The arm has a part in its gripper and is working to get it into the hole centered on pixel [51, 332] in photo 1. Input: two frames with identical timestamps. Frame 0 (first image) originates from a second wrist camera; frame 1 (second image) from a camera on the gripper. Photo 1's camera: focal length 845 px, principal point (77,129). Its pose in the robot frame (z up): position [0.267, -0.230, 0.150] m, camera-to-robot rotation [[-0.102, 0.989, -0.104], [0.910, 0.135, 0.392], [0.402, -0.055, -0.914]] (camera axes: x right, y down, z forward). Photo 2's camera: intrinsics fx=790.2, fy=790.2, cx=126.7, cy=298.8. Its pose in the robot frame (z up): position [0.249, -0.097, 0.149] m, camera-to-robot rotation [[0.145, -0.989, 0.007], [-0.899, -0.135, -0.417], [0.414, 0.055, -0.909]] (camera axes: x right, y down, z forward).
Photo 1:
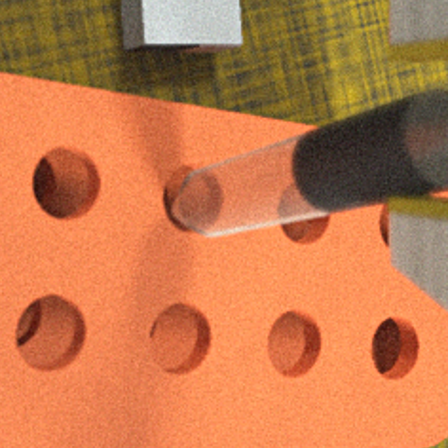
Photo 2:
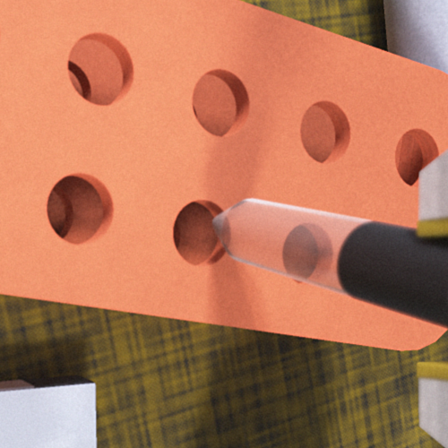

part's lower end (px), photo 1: (179,210)
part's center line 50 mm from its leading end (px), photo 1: (417,145)
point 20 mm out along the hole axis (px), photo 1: (112,360)
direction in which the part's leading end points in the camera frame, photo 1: [-0.37, 0.22, 0.90]
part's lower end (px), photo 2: (218,223)
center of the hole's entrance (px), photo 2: (325,132)
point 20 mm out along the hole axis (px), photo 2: (410,114)
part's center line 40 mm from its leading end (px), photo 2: (393,267)
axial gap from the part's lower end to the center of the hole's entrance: 0 mm
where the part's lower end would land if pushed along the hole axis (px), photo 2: (217,223)
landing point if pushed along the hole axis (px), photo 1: (177,210)
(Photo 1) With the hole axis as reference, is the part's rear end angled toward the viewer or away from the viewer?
toward
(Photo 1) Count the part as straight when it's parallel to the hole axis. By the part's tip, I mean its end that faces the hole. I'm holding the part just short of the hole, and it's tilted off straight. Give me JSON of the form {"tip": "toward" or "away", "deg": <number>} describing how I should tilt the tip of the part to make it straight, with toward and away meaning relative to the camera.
{"tip": "toward", "deg": 4}
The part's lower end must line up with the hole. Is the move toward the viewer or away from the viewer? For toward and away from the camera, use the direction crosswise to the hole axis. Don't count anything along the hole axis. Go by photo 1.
toward
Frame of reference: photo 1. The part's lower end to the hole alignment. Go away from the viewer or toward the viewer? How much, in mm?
toward, 17 mm
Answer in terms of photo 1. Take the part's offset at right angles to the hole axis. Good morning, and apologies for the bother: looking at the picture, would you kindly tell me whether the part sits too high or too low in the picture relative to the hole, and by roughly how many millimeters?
Too high, by 22 mm
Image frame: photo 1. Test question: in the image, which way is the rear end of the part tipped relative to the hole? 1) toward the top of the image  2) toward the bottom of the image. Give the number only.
1
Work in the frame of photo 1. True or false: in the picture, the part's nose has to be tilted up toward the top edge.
True
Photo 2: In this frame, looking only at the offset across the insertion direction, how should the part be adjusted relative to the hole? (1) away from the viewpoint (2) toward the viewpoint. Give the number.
1
